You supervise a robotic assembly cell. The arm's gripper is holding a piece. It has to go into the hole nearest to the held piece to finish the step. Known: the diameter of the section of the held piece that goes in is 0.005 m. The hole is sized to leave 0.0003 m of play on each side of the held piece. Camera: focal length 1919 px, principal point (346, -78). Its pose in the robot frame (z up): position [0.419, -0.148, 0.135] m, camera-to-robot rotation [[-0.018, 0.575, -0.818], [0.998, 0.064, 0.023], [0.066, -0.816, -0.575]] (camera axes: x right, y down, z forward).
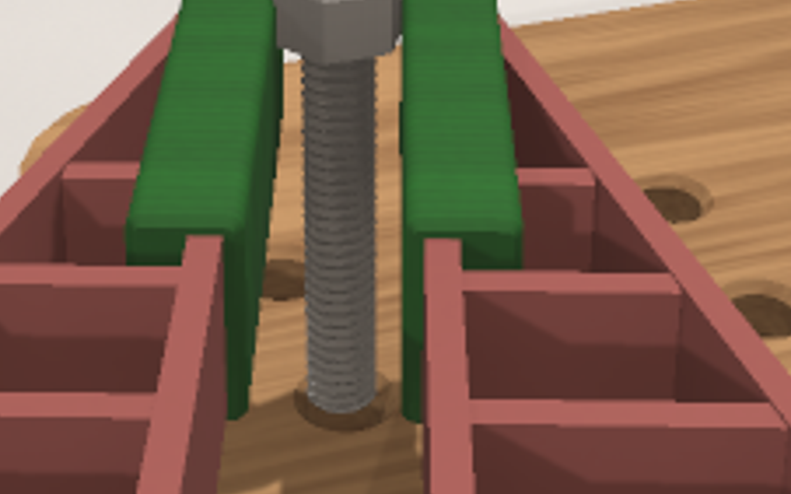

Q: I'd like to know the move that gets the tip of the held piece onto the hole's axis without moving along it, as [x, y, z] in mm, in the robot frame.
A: [0.0, 0.3, 0.0]
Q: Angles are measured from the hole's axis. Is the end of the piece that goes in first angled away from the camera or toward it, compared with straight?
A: toward
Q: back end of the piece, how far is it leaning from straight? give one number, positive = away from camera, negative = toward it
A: +4°
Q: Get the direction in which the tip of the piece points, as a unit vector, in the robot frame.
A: [0.23, 0.07, -0.97]
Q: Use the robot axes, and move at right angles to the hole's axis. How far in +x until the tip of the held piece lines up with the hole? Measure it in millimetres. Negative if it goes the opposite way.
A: 0.0
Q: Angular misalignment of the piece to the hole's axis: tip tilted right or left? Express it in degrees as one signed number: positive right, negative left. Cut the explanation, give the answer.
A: 1
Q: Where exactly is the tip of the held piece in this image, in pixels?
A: (341, 393)
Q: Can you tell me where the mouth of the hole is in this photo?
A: (345, 396)
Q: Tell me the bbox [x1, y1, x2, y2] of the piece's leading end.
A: [307, 373, 375, 414]
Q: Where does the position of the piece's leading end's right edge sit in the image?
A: (376, 393)
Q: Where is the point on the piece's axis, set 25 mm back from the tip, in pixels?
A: (339, 69)
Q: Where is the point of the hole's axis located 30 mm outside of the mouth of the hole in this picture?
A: (351, 18)
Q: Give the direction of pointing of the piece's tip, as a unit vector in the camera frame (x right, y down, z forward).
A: [0.01, 0.93, 0.37]
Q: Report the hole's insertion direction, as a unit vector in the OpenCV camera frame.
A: [-0.01, 0.90, 0.44]
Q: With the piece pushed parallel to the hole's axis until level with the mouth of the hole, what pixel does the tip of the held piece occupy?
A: (341, 396)
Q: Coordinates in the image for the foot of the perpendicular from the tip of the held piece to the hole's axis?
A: (345, 393)
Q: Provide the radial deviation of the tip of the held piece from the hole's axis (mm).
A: 0.3 mm
